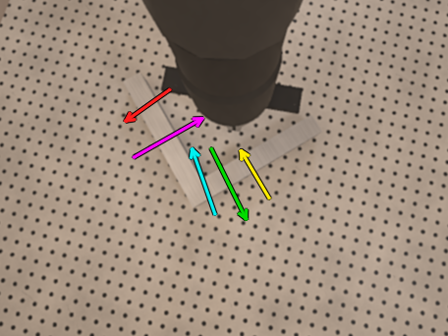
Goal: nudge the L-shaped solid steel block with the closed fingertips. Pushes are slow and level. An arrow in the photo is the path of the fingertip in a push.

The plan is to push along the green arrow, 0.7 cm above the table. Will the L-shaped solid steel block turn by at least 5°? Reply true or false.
false
